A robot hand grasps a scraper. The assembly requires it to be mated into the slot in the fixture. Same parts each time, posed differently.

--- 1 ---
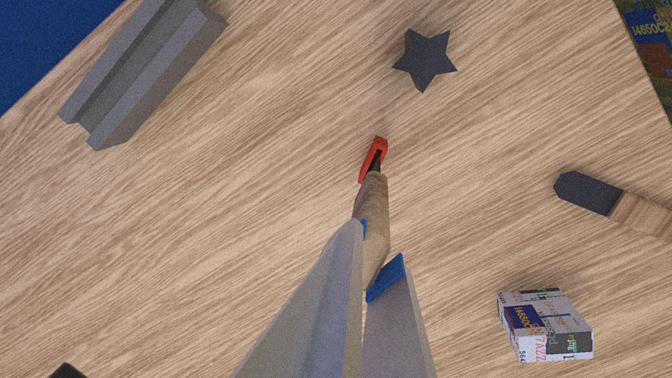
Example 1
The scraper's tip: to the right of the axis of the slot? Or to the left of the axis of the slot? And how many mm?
right, 0.3 mm
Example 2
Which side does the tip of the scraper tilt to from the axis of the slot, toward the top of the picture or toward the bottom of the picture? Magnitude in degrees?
0°
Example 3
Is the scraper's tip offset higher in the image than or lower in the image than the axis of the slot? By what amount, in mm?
higher, 0.9 mm
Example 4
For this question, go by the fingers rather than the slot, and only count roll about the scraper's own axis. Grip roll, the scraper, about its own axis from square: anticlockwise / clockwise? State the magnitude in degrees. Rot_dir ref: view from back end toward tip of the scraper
anticlockwise, 21°

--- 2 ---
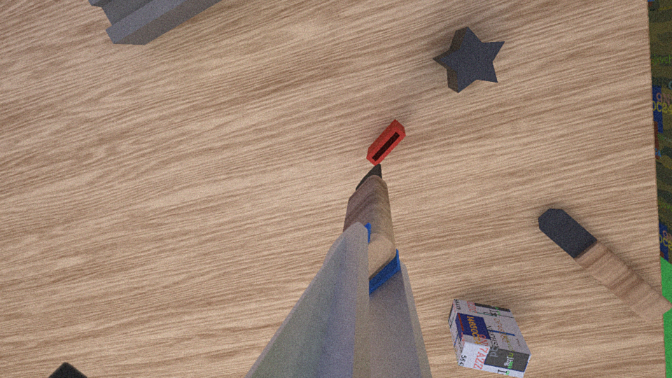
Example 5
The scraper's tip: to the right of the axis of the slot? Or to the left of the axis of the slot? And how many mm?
left, 11.0 mm
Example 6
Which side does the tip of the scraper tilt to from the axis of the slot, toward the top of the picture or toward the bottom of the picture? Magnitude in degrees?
down, 3°
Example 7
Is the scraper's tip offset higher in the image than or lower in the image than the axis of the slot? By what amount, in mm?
lower, 13.6 mm
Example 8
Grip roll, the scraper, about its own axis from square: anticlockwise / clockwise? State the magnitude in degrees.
anticlockwise, 3°

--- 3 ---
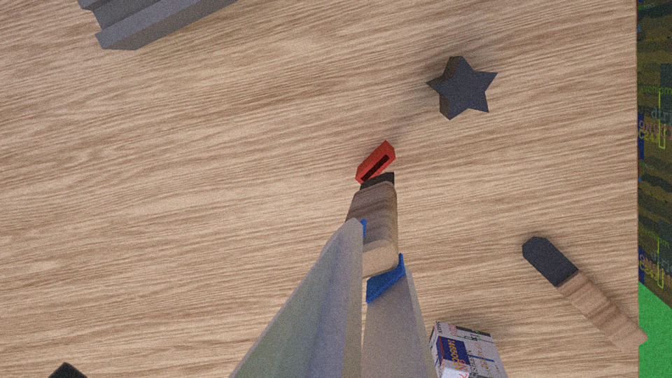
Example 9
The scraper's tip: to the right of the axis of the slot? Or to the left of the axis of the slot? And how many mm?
right, 2.4 mm
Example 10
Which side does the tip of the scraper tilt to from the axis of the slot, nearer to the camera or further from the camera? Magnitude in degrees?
further, 2°
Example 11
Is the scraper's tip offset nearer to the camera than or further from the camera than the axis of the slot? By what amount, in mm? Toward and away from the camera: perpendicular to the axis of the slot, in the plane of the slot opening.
further, 1.2 mm
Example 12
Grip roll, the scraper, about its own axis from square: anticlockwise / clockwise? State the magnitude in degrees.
clockwise, 23°

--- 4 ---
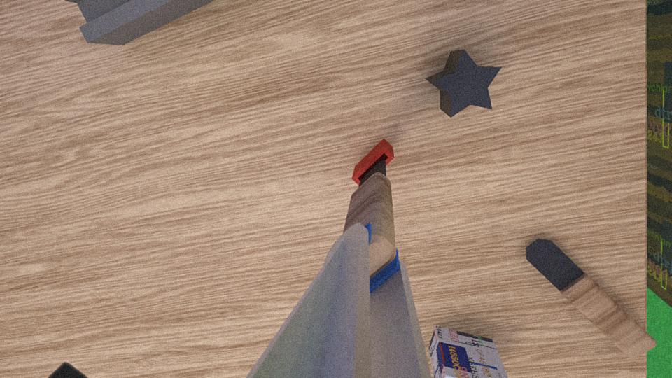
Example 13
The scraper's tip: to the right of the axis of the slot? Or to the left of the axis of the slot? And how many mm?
0.0 mm
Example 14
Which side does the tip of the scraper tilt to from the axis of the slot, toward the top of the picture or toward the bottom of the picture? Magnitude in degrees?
0°
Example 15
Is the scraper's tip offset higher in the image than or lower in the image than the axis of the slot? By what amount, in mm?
0.0 mm
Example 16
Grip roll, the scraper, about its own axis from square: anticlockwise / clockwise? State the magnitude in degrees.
0°

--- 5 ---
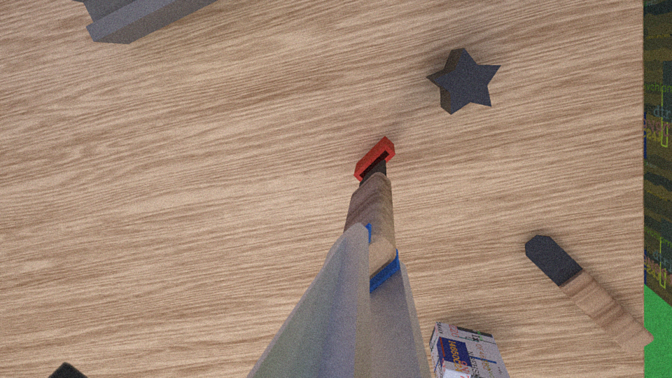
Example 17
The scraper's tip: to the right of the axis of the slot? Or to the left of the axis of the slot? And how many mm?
left, 0.7 mm
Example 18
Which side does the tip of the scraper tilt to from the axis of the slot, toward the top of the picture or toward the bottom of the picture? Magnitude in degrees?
0°
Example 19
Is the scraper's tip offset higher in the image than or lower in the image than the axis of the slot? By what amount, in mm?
lower, 0.7 mm
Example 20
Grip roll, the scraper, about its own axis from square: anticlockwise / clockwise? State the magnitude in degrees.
0°

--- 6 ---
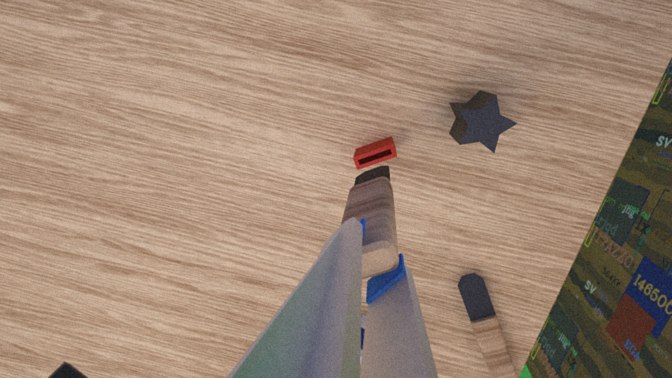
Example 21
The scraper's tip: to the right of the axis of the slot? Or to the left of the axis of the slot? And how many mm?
left, 0.9 mm
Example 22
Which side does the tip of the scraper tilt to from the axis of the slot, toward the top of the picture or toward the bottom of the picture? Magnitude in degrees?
0°
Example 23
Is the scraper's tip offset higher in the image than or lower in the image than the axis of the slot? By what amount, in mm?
lower, 1.7 mm
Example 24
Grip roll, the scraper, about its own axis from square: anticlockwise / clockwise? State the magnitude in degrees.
clockwise, 24°

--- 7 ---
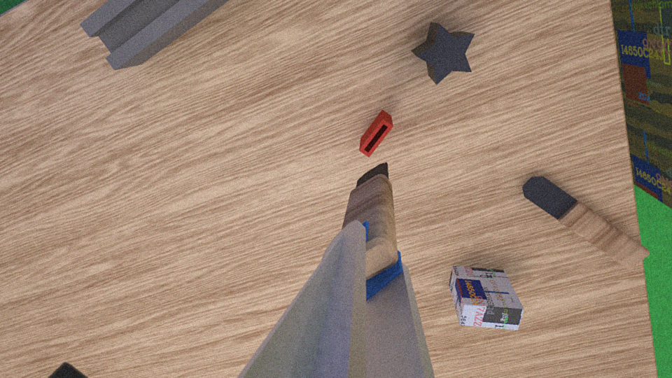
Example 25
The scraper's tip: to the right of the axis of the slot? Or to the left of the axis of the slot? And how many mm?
left, 2.0 mm
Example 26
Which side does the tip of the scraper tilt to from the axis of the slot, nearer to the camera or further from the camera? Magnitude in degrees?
further, 6°
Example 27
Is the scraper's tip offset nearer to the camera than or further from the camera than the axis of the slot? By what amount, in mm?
further, 7.0 mm
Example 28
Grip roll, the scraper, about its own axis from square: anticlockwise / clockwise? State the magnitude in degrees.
clockwise, 12°
